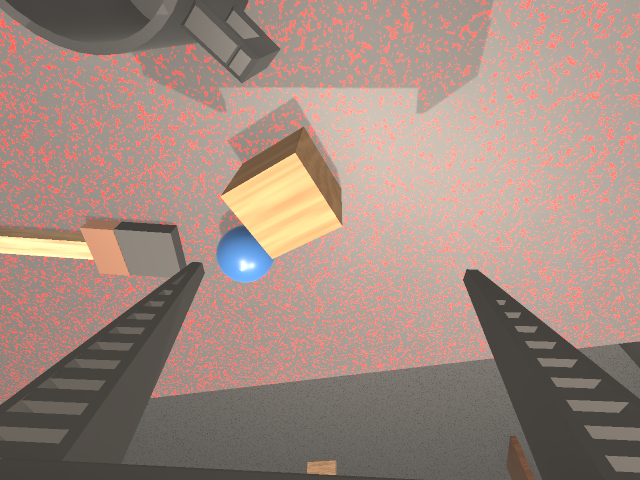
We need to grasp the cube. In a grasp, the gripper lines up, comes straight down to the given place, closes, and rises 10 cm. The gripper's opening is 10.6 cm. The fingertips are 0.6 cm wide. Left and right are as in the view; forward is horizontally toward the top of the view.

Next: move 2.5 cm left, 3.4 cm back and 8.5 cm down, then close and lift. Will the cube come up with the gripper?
No
